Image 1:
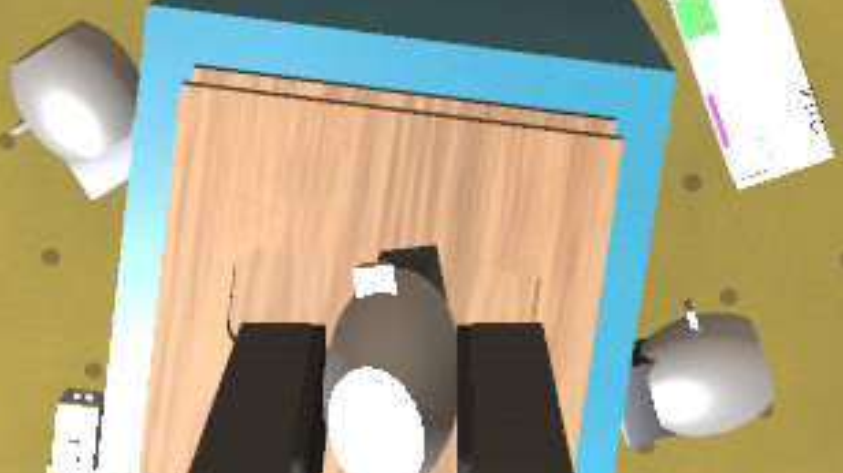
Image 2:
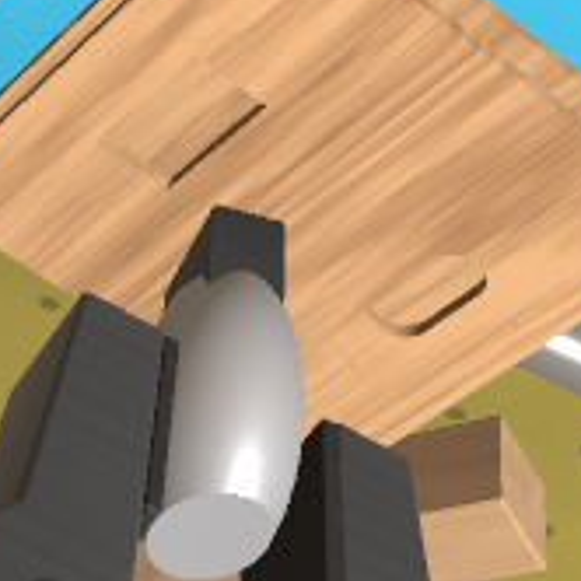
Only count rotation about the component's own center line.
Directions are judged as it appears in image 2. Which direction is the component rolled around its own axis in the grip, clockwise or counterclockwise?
counterclockwise

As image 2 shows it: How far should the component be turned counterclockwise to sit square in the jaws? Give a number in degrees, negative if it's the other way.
-10

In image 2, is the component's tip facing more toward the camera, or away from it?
away

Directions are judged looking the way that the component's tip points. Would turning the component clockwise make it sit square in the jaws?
yes

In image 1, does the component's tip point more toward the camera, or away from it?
away

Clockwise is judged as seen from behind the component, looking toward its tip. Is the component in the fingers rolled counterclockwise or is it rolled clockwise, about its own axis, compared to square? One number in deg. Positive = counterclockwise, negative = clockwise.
10
